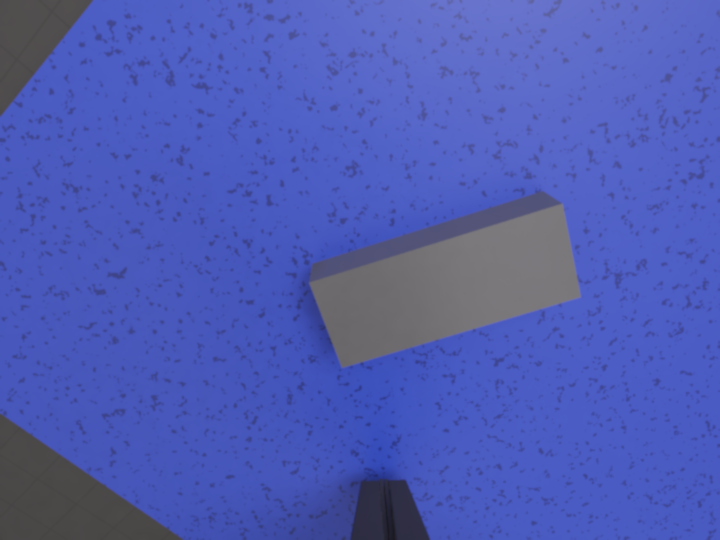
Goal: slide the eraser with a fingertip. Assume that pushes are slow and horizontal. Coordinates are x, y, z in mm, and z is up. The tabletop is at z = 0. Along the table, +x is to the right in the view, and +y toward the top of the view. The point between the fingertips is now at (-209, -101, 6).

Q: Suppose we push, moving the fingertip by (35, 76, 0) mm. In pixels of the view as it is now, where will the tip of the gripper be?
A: (537, 240)

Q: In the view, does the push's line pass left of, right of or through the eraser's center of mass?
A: Right of it

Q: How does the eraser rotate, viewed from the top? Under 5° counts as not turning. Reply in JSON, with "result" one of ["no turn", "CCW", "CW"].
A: {"result": "CCW"}

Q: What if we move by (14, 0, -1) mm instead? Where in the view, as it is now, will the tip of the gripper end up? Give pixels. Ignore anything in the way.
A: (432, 497)
